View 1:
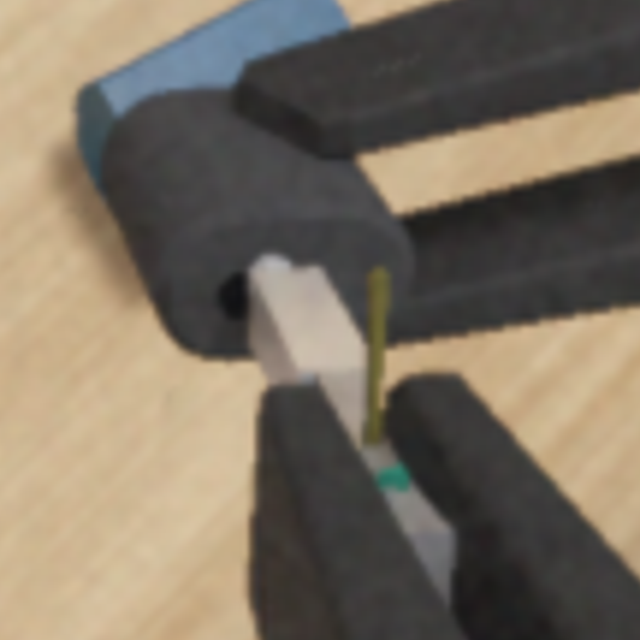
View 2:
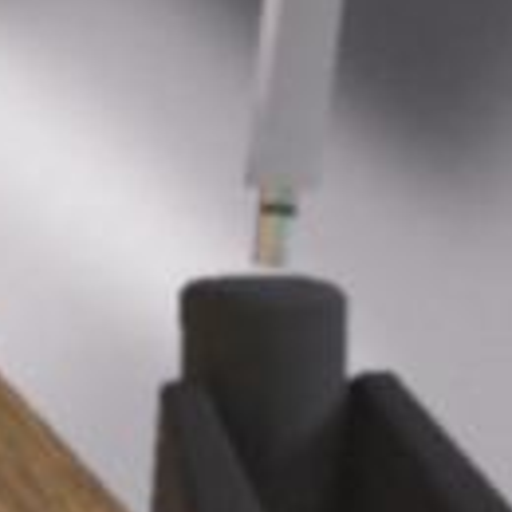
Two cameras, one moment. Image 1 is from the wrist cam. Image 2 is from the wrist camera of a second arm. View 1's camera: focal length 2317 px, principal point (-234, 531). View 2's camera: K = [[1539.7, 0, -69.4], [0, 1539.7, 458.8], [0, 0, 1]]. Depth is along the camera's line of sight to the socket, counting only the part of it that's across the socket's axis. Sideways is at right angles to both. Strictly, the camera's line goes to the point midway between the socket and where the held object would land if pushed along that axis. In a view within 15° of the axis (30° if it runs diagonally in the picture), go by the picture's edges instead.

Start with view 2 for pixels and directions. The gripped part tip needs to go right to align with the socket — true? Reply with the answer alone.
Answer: no
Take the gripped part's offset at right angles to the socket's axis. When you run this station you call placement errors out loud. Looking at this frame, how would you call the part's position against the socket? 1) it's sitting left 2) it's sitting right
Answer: 2
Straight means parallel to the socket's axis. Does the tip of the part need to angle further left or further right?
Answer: Further right
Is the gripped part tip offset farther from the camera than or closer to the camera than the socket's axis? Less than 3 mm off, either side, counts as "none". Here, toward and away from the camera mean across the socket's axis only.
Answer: none
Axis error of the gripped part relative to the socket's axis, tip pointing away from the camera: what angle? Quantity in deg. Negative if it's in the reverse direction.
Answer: -7
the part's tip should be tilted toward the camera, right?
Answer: no
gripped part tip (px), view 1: (270, 278)
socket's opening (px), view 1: (241, 296)
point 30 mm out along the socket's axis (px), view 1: (342, 494)
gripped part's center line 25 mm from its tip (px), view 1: (326, 391)
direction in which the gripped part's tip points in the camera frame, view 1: [0.06, -0.39, 0.92]
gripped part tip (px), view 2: (271, 266)
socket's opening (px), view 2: (246, 278)
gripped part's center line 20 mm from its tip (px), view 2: (298, 39)
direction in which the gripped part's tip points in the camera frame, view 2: [-0.10, 0.99, 0.11]
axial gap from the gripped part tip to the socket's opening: 1.1 mm
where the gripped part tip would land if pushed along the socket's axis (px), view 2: (270, 279)
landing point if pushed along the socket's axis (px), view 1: (267, 272)
